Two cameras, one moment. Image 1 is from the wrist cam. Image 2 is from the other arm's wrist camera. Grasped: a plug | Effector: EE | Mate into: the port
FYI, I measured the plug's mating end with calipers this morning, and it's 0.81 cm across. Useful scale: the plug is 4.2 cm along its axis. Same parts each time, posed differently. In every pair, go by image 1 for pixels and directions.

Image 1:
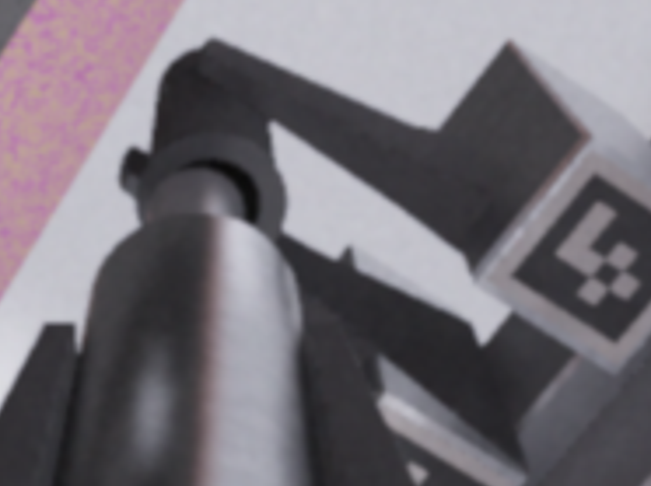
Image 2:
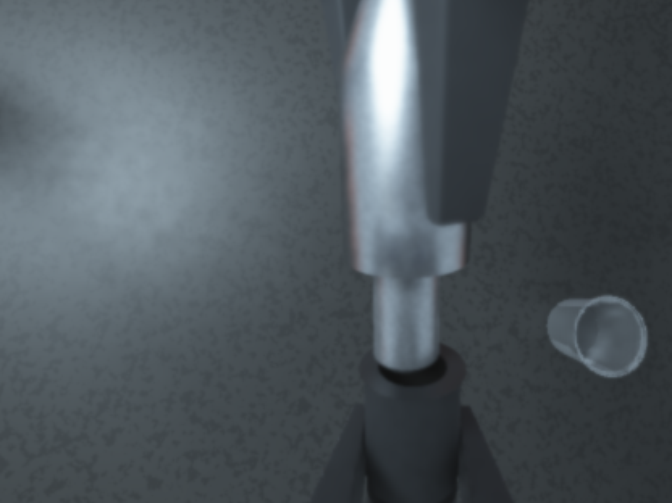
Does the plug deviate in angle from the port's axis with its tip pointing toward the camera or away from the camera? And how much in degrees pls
0 deg

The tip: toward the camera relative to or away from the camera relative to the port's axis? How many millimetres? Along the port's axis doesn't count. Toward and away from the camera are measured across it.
0 mm

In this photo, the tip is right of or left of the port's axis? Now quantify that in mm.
left, 1 mm
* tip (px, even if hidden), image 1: [195, 205]
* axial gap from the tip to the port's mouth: 0 mm

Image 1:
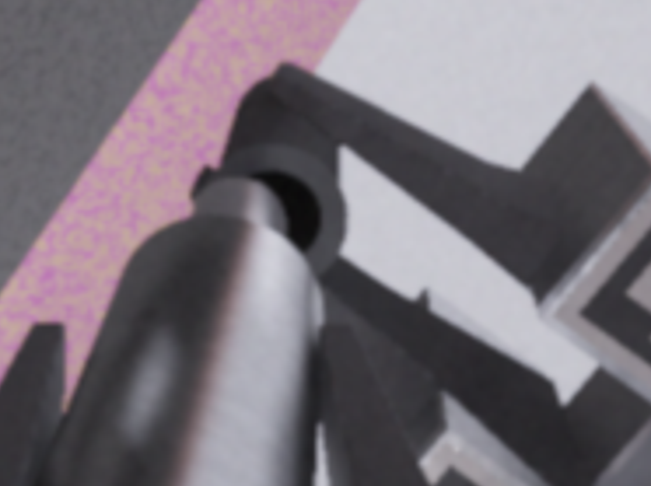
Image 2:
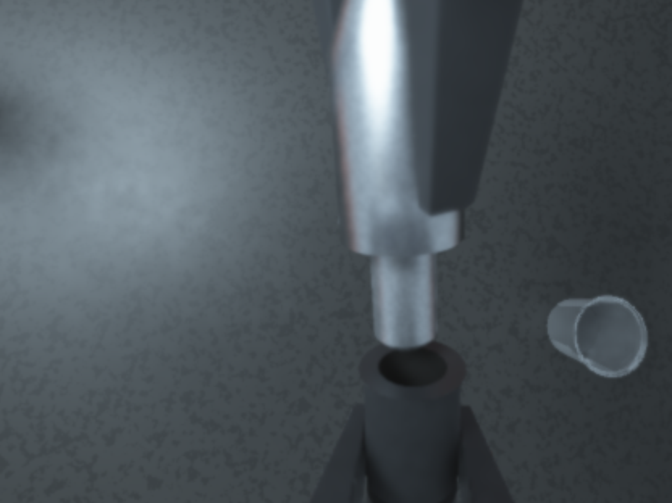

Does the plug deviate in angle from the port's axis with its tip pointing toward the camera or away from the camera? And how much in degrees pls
toward, 2 deg

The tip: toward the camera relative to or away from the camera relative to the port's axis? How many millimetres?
0 mm

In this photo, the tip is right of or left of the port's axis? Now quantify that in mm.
left, 3 mm
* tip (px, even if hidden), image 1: [239, 215]
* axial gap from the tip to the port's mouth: 2 mm

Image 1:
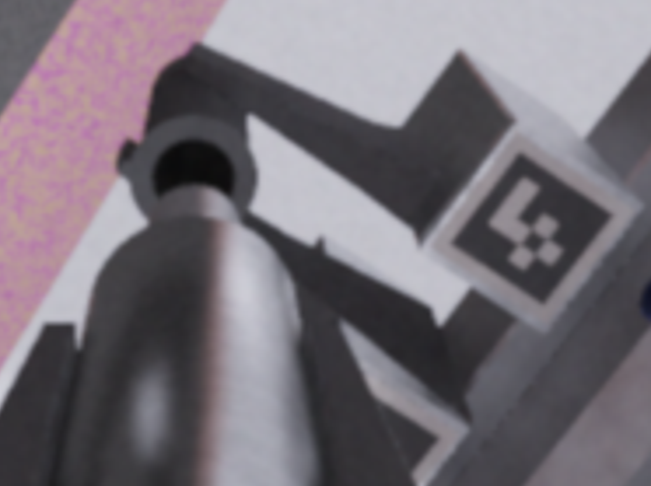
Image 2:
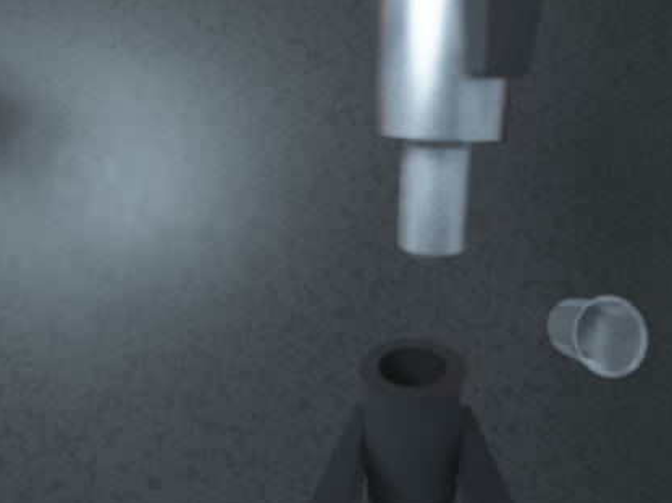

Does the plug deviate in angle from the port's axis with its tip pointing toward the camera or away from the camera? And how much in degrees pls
away, 2 deg

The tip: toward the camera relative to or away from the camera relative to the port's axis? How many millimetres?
toward, 2 mm

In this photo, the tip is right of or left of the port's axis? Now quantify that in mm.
0 mm
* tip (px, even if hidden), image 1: [192, 225]
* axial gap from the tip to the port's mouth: 14 mm
